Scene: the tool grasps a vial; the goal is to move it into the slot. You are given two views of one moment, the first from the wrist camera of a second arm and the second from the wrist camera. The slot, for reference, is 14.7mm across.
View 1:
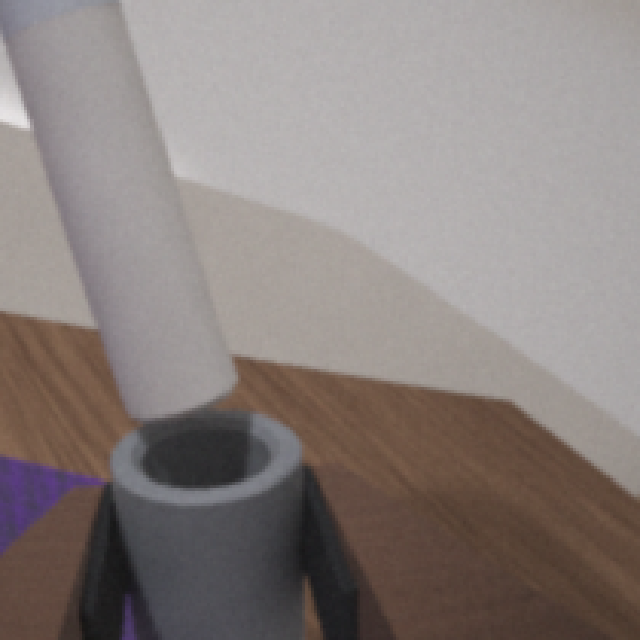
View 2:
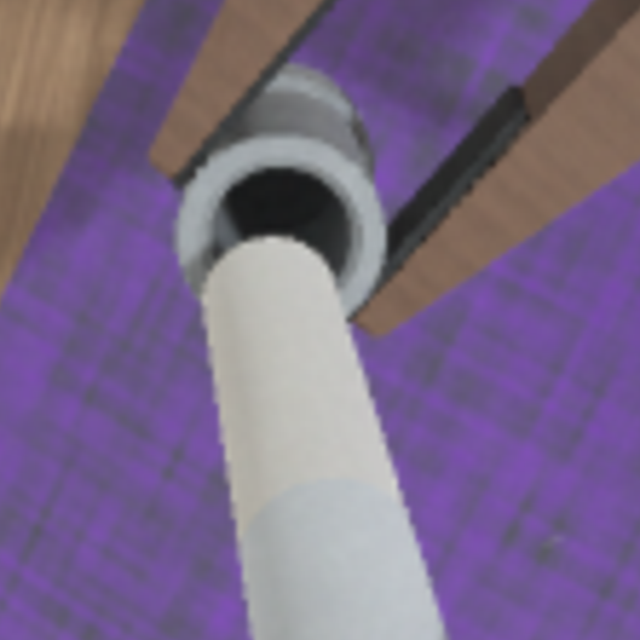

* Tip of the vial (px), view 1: (183,400)
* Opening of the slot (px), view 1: (205,449)
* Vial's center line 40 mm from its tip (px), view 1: (74,61)
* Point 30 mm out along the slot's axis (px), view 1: (183,184)
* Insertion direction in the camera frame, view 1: [0.08, 0.96, 0.28]
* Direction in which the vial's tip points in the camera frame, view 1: [0.30, 0.94, 0.17]
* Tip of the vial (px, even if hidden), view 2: (268,293)
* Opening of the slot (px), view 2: (280,239)
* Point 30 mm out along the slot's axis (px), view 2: (282,312)
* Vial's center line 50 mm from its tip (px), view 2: (338,596)
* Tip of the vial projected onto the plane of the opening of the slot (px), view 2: (268,283)
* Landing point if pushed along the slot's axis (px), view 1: (186,433)
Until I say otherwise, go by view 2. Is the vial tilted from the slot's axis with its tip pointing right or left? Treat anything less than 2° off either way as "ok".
Left
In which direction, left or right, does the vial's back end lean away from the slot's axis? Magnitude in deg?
Right, 5.8°
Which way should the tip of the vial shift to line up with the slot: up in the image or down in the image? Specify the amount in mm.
Up, 5 mm
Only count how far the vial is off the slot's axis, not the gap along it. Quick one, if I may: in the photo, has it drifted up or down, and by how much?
Down, 5 mm
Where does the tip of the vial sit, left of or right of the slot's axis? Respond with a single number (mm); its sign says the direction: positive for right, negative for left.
-1
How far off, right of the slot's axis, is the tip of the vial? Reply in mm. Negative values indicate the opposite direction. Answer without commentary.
-1
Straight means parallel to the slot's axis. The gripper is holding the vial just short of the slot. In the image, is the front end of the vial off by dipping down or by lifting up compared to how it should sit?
up
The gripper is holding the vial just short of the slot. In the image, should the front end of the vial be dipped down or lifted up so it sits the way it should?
down
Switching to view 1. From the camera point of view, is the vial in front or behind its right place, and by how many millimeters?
Behind, 4 mm
